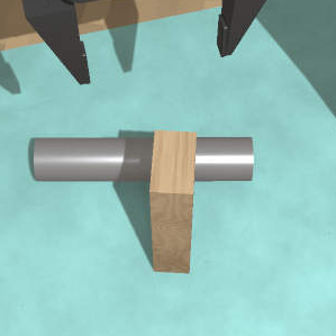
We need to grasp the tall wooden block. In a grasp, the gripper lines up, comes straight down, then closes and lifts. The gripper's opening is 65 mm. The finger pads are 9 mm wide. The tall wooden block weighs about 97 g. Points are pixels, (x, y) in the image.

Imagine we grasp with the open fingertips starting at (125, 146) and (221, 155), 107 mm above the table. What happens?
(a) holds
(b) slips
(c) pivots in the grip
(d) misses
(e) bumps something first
a
